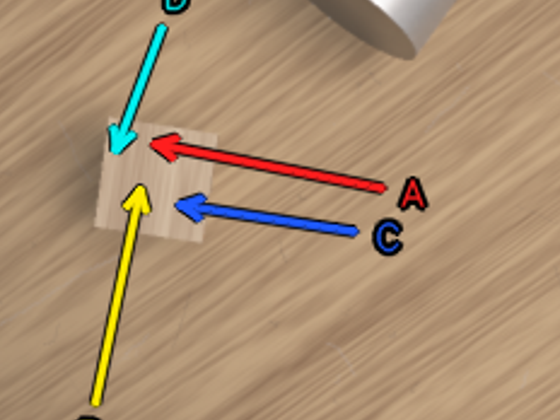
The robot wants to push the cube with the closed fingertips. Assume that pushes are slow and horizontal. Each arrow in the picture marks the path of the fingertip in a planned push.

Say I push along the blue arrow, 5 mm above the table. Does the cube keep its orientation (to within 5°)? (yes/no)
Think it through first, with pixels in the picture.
The push goes from (353, 231) to (181, 205).
In the picture, it goes mostly left.
The center of mass is at (159, 181).
The push's line passes below the center of mass.
Pushing left, below the center of mass, turns it clockwise.
Answer: no
